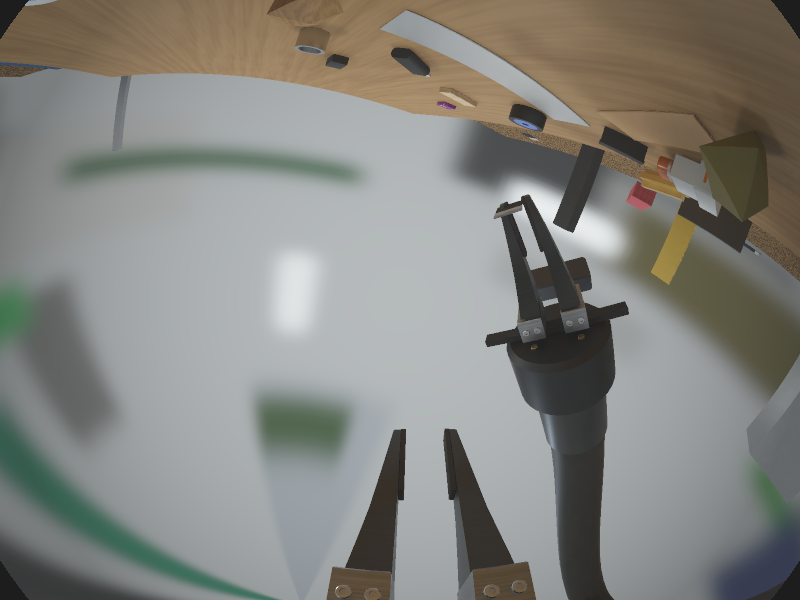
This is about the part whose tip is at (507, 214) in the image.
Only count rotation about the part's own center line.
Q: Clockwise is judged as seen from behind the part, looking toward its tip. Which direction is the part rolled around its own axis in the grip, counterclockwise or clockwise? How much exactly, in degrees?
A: counterclockwise, 2 degrees
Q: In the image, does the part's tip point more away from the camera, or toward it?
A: toward
